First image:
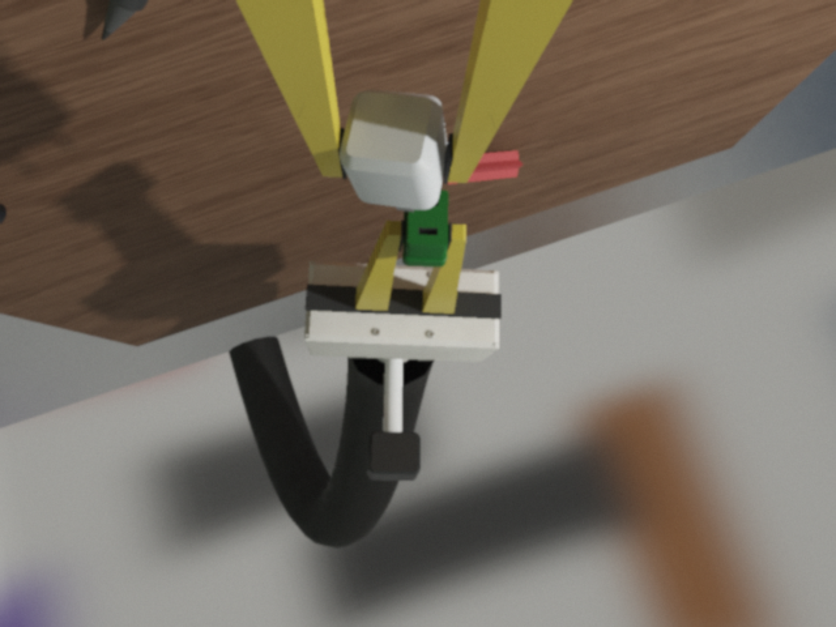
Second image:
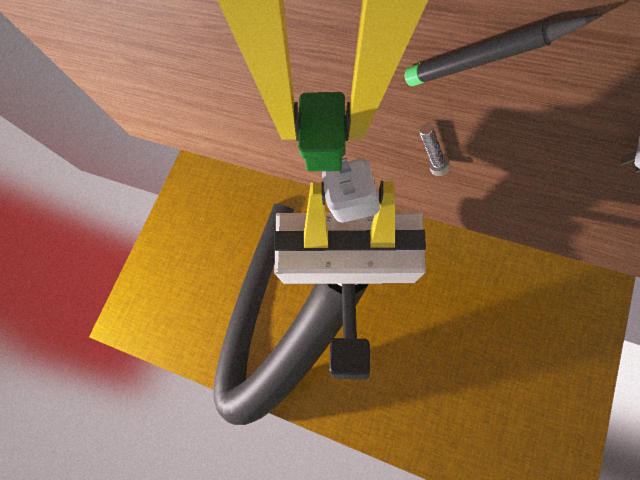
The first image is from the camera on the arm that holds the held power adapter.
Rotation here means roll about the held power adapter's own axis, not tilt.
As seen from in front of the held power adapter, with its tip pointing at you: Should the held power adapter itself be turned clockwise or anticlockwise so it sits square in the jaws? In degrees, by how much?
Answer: 10° clockwise
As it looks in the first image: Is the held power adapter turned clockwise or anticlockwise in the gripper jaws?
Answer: clockwise
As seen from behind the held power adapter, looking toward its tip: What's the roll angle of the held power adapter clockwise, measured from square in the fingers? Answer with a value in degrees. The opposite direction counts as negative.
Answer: +10
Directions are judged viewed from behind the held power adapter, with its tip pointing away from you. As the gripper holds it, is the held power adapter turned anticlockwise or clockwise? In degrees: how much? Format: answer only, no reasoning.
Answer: 10° clockwise
